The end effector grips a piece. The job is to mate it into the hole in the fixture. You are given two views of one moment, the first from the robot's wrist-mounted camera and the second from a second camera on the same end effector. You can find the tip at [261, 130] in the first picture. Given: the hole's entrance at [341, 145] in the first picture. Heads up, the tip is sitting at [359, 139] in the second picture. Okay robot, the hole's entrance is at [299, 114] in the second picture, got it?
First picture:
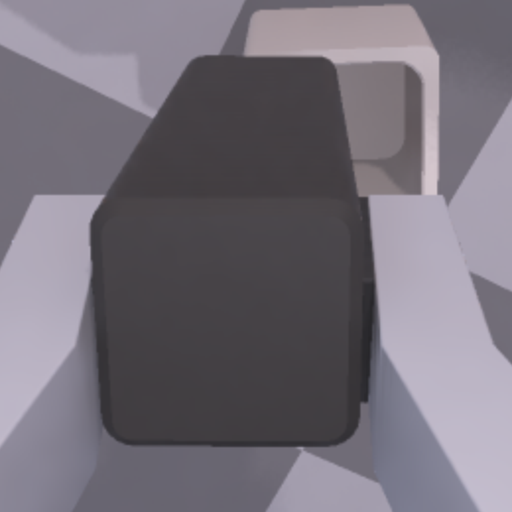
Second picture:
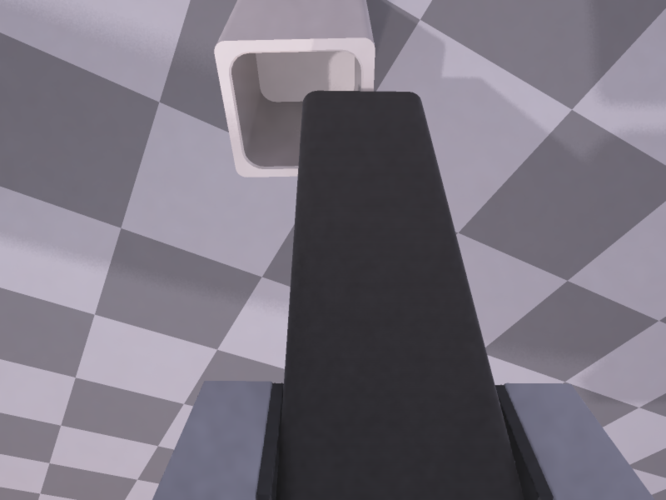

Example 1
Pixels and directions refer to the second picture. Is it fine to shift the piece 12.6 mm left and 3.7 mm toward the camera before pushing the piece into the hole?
Not yet. Tilt the piece's rear end 4° toward the camera, pivoting on its tip. Roll it 2° counterclockwise, as seen from its rear end. Then make that move, and push it straight in.
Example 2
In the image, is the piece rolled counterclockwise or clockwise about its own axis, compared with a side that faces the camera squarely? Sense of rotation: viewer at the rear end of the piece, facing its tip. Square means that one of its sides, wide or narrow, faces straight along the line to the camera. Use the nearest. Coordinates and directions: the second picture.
clockwise
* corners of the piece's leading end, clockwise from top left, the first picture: [192, 62], [329, 62], [328, 195], [196, 194]
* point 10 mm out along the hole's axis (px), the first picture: [344, 164]
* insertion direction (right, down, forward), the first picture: [0.00, -0.42, 0.91]
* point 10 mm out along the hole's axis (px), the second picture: [296, 139]
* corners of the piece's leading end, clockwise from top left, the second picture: [308, 93], [416, 94], [403, 178], [310, 178]
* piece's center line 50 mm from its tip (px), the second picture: [376, 347]
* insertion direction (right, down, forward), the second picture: [0.00, -0.67, 0.74]
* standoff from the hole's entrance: 3.5 mm
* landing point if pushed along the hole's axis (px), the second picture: [358, 130]
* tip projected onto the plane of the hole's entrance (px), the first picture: [262, 123]
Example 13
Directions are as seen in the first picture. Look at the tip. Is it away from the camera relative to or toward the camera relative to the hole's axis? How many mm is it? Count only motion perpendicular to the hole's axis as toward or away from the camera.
toward, 3.8 mm
